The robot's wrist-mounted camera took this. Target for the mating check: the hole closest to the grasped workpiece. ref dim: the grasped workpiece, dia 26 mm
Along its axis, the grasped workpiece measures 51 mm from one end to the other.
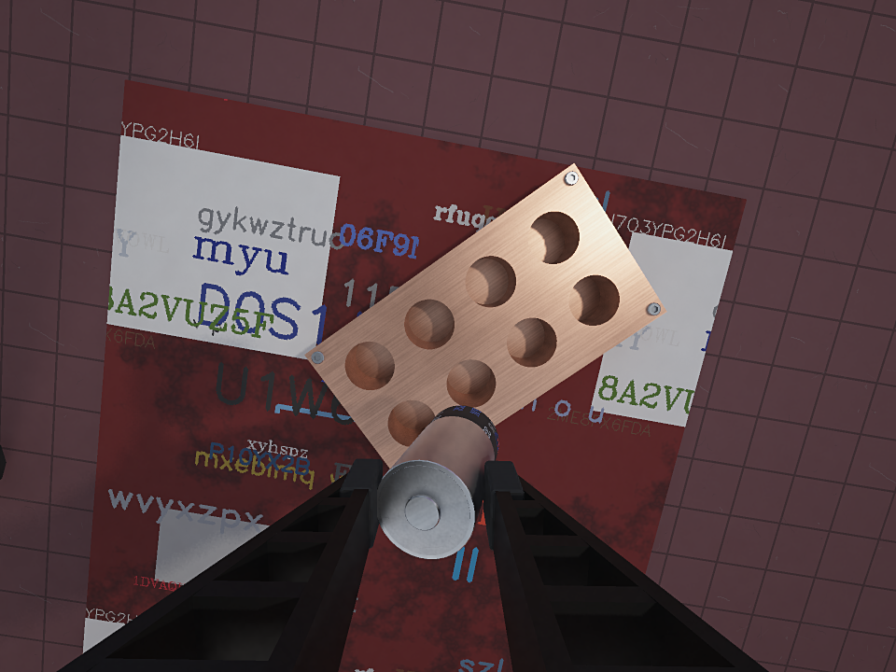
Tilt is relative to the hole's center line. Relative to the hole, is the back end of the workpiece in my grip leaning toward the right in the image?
No

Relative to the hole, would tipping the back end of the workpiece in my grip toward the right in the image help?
Yes

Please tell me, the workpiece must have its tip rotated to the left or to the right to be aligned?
To the left.

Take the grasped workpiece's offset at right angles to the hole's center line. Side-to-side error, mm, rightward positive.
-8.0 mm

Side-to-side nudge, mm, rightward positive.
8.0 mm

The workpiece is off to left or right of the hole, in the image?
Left
